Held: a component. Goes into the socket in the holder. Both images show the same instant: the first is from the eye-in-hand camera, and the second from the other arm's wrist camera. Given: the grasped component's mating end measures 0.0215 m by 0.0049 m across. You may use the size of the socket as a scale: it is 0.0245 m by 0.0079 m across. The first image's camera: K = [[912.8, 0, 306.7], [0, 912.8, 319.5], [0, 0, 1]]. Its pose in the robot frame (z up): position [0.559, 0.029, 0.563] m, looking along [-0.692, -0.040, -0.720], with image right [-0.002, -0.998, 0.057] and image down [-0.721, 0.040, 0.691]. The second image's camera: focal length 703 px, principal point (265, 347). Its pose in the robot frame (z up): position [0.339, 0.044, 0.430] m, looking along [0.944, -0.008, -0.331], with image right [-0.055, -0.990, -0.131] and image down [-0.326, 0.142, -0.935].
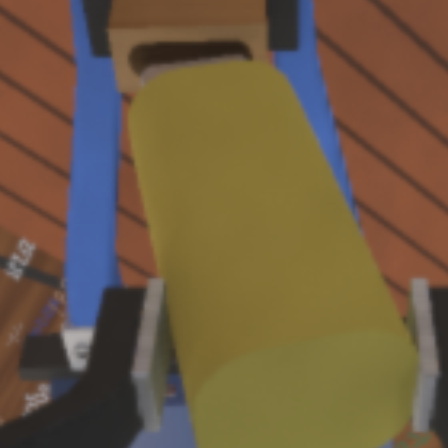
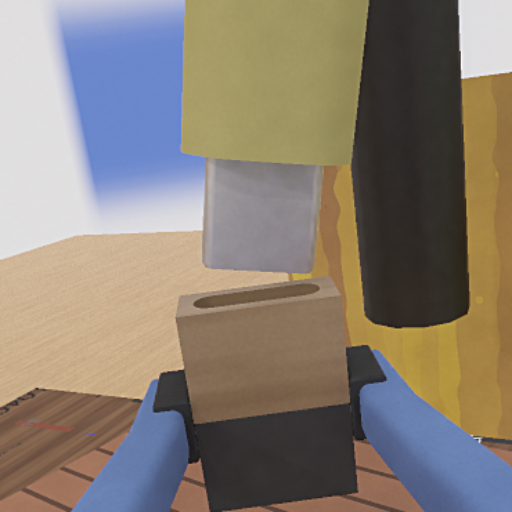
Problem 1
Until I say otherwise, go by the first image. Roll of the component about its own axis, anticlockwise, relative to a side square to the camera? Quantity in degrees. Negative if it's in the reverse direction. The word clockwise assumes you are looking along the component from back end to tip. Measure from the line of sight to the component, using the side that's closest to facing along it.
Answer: -12
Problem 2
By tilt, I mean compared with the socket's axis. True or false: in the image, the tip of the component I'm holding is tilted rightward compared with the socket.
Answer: False
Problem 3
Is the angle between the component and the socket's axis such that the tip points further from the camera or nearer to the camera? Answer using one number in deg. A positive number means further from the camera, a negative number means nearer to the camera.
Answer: 2
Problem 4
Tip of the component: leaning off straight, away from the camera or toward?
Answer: Away
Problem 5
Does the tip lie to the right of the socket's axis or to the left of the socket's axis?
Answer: Right
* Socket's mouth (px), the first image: (190, 59)
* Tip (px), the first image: (194, 71)
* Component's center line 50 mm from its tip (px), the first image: (249, 231)
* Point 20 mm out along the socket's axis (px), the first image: (188, 115)
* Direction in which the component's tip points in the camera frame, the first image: [-0.25, -0.69, 0.68]
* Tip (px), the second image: (257, 268)
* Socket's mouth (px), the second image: (256, 295)
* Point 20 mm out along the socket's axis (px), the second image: (242, 191)
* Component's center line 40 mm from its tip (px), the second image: (273, 40)
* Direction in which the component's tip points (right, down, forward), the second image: [-0.07, 0.93, 0.35]
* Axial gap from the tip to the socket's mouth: 5.2 mm
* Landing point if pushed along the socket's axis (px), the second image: (261, 294)
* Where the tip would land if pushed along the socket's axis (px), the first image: (195, 57)
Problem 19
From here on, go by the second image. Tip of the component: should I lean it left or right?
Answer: Right.
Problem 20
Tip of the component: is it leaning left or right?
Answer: Left.
